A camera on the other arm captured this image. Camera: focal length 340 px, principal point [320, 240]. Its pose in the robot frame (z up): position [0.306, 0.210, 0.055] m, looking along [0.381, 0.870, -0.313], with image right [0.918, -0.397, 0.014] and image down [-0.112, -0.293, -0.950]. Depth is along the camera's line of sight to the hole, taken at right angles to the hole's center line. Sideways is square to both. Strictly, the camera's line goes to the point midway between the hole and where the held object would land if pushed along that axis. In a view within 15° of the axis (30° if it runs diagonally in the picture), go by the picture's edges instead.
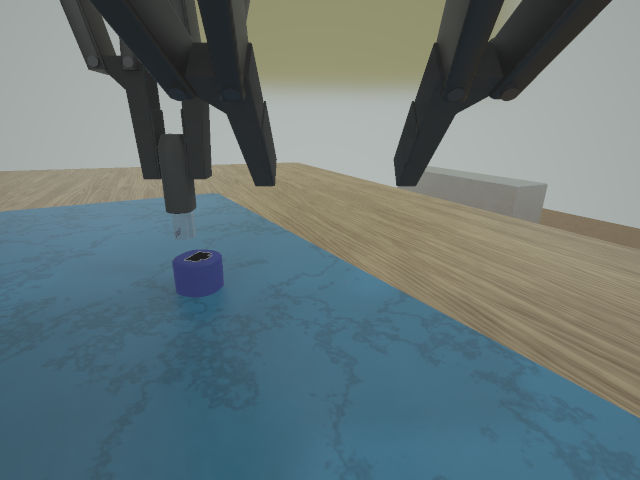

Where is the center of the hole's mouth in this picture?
[198, 256]
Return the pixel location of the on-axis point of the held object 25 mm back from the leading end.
[179, 191]
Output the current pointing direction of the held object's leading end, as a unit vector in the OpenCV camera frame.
[-0.02, 0.95, 0.32]
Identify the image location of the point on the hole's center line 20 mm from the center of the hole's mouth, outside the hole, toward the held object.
[194, 218]
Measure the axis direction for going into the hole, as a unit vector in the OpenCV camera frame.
[-0.01, 0.95, 0.31]
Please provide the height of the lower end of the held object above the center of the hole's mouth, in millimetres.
6.0 mm
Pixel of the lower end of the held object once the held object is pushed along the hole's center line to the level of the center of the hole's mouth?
[186, 247]
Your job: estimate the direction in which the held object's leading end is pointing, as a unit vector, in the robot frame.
[0.00, 0.00, -1.00]
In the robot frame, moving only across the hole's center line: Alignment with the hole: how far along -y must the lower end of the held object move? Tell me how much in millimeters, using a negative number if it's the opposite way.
+17.1
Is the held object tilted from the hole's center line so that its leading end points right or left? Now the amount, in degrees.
0 deg
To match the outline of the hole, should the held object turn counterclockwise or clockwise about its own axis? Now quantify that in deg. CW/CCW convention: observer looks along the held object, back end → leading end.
clockwise, 18 deg
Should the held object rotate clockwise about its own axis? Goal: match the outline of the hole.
yes
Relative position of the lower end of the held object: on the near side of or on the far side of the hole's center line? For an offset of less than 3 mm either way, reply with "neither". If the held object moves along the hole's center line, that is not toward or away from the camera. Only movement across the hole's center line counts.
far side
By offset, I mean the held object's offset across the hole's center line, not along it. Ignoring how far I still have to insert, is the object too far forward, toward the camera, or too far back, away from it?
It's too far back.
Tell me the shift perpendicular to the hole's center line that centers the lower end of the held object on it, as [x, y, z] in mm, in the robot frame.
[4.9, -17.1, 0.0]
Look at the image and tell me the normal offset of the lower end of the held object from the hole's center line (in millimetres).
17.8 mm
